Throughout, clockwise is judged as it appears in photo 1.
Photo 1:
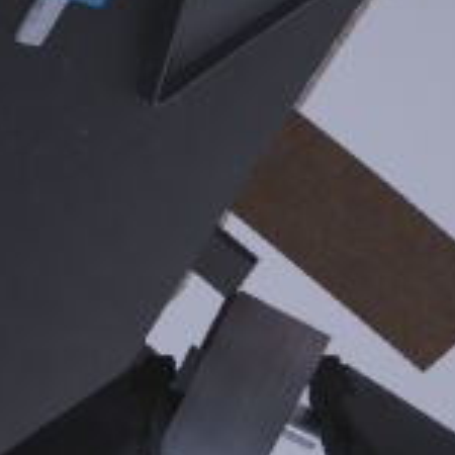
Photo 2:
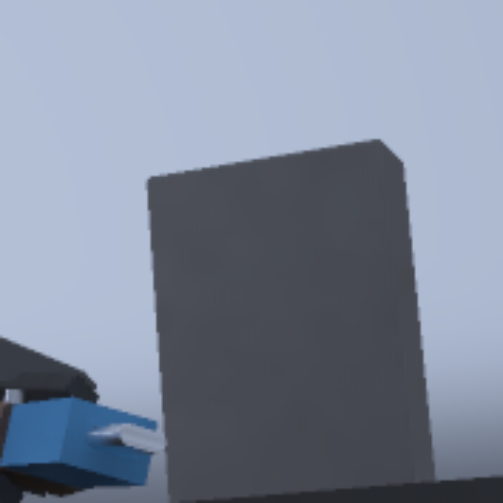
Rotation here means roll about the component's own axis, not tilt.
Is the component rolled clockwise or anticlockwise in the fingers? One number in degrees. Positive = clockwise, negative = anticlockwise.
27
